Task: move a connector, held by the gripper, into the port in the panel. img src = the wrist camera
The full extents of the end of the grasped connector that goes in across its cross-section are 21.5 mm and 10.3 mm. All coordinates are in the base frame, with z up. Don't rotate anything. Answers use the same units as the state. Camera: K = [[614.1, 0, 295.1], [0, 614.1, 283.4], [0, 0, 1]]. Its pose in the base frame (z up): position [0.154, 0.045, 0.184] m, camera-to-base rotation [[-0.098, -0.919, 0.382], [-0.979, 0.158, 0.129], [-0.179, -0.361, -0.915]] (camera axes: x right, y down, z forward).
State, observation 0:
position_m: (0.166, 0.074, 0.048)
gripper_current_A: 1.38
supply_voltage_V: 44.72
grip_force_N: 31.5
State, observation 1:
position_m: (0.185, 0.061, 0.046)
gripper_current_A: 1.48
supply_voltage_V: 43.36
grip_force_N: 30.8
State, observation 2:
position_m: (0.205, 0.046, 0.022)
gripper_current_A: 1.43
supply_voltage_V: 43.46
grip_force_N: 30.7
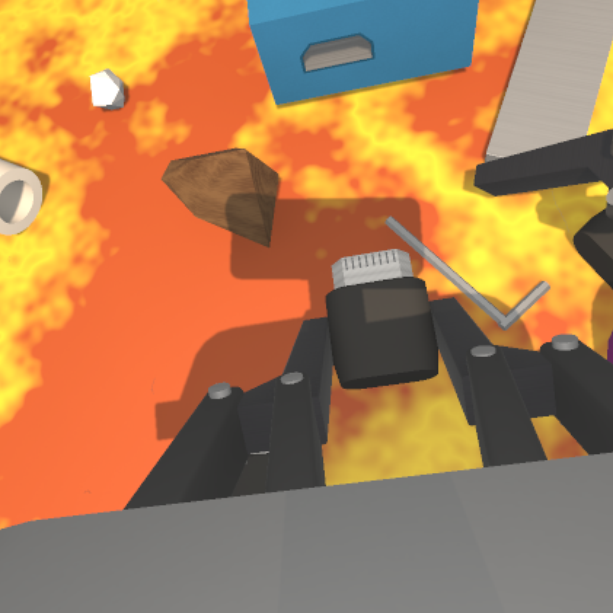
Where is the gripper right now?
(0.205, 0.046, 0.022)
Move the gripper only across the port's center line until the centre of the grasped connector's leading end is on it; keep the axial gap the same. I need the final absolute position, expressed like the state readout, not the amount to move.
(0.205, 0.046, 0.022)
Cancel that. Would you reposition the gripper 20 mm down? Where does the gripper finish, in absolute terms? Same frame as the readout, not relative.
(0.205, 0.046, 0.002)
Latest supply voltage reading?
43.46 V
